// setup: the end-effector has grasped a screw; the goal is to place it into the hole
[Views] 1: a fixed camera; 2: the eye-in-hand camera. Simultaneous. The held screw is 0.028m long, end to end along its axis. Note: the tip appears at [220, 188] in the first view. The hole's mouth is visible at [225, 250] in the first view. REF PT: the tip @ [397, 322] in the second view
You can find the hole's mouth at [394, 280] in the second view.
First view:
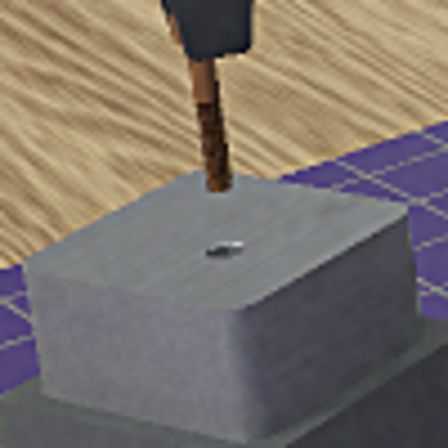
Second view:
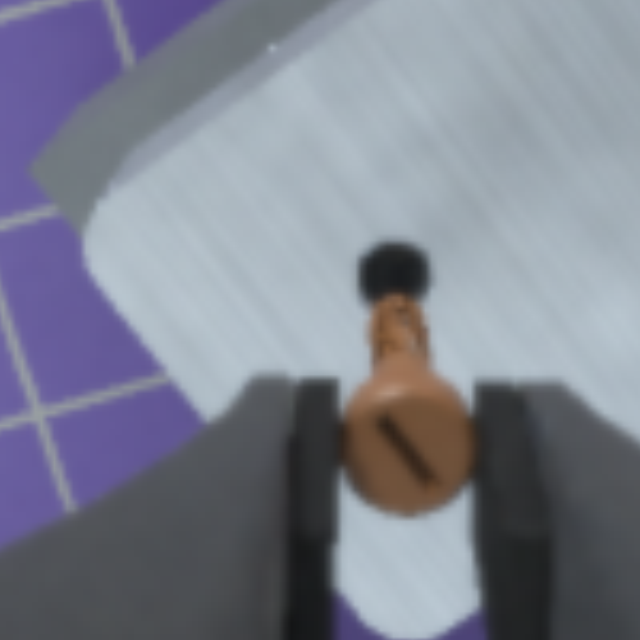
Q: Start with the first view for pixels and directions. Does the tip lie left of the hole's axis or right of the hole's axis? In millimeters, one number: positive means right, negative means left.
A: 0.6
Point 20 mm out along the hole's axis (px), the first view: [206, 122]
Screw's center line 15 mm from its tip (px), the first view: [206, 92]
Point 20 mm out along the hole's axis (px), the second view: [400, 356]
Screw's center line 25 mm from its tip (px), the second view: [407, 438]
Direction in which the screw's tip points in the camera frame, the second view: [-0.05, -0.20, 0.98]
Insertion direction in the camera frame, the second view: [-0.04, -0.20, 0.98]
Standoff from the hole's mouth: 9.6 mm
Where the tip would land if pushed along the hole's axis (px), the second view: [394, 287]
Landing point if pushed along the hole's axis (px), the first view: [229, 249]
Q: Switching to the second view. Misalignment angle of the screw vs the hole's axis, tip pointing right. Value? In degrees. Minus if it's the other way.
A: 0
